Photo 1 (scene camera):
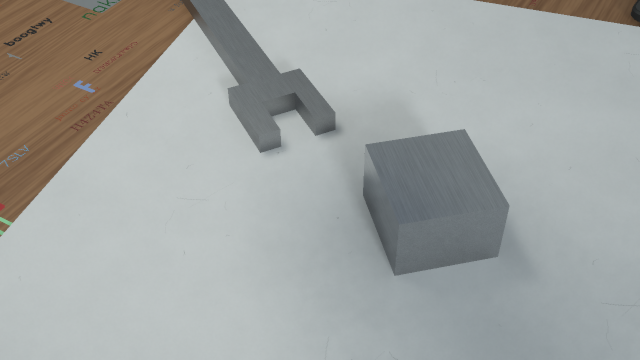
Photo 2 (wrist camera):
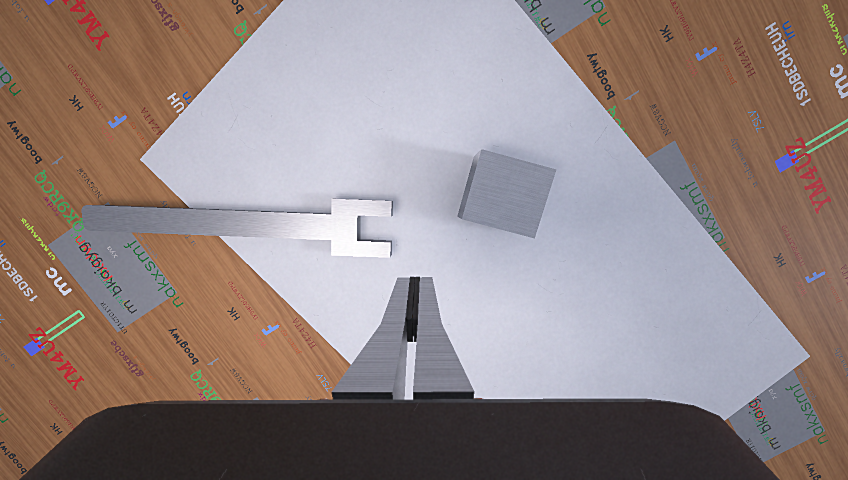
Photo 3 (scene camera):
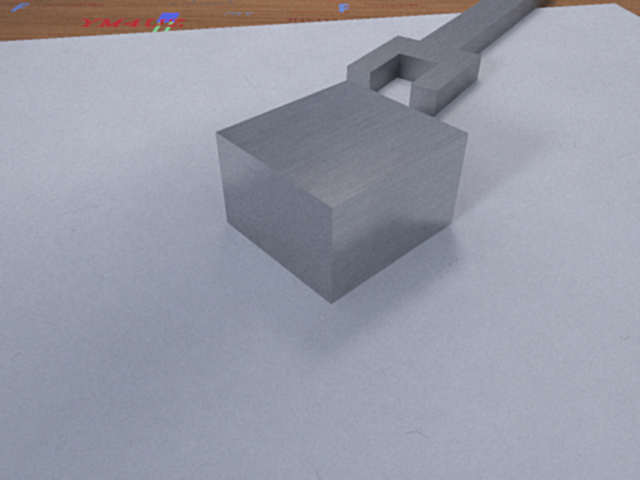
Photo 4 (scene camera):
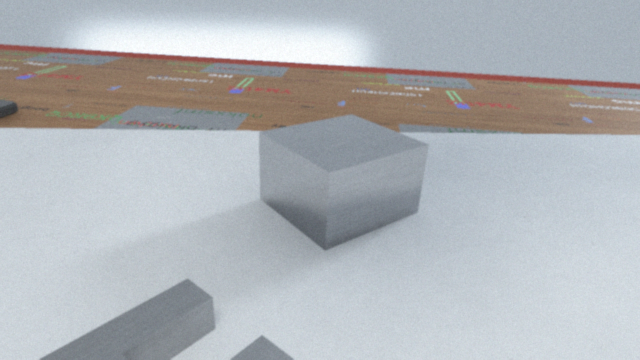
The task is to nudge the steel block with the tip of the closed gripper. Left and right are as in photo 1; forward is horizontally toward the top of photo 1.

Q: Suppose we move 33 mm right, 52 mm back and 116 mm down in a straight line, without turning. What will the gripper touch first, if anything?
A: Nothing
